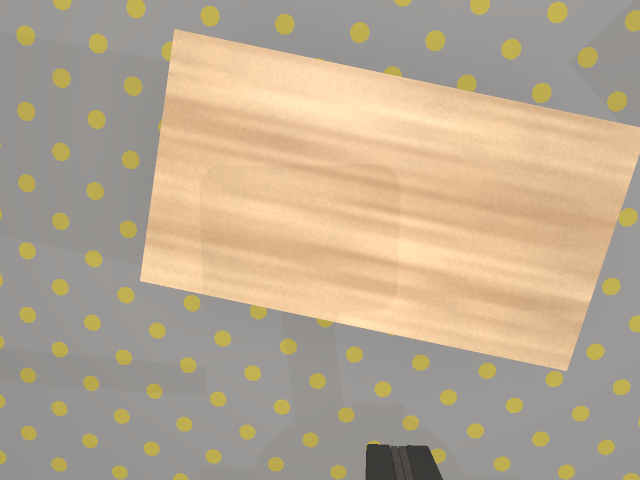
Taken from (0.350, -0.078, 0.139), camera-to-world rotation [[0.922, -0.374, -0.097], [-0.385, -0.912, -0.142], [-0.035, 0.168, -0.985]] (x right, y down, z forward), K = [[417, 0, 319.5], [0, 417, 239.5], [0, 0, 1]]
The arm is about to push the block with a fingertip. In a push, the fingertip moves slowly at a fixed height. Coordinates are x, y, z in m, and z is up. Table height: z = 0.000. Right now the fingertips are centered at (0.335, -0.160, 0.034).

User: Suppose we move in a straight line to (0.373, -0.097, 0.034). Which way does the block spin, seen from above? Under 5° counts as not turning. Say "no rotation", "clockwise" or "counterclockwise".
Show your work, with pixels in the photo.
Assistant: The push goes from (396, 461) to (449, 202).
In the photo, it goes mostly up.
The center of mass is at (373, 202). Projected to the push's height, it's at (378, 207).
The push's line passes right of the center of mass.
Pushing up, right of the center of mass, turns it counterclockwise.
Answer: counterclockwise
